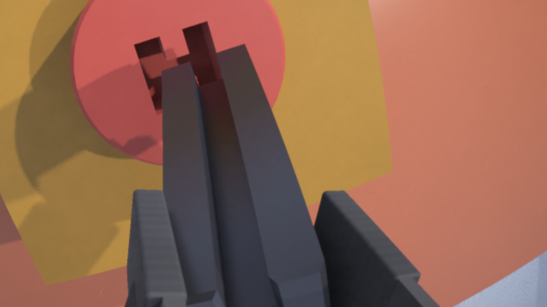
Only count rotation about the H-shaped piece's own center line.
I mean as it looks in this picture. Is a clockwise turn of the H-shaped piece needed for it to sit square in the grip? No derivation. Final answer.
yes
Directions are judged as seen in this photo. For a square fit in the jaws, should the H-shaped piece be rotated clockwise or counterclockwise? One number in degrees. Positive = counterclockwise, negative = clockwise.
-26
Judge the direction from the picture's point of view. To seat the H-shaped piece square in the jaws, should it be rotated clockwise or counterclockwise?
clockwise
